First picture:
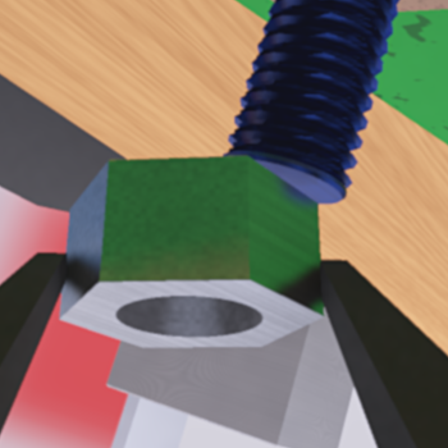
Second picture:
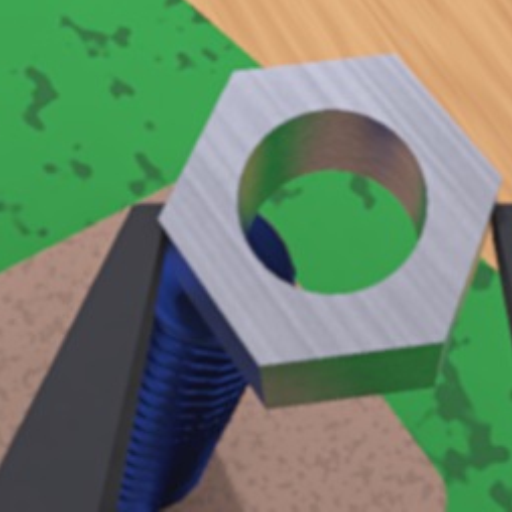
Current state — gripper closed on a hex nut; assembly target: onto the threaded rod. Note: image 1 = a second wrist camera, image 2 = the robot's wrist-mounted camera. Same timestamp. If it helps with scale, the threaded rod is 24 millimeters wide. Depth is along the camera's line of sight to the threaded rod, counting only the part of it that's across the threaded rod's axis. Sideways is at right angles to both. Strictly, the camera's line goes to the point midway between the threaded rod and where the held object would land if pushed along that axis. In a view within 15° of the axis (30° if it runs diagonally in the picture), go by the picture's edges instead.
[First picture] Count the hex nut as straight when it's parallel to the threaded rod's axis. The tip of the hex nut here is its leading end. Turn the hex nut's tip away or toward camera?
toward

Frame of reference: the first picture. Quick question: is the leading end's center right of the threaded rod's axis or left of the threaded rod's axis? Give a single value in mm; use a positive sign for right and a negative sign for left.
-14

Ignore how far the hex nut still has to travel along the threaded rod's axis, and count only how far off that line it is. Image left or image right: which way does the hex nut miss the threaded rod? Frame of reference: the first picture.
Image left

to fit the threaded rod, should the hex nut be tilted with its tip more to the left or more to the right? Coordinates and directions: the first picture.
right

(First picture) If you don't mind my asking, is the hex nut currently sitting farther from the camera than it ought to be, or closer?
closer

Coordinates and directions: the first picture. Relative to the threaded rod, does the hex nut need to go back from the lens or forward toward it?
Back from the lens, 1 mm.
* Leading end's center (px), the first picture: (191, 205)
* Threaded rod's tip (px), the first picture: (282, 182)
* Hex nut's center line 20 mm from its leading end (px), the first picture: (189, 315)
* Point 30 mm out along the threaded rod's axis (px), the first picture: (234, 345)
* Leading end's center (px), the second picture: (332, 254)
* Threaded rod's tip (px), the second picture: (218, 265)
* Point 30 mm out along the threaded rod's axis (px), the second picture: (271, 144)
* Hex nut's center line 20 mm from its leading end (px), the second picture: (332, 199)
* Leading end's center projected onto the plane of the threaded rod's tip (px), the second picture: (314, 287)
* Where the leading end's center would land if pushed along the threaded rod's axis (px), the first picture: (207, 157)

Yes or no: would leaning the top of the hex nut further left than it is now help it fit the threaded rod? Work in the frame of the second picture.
no
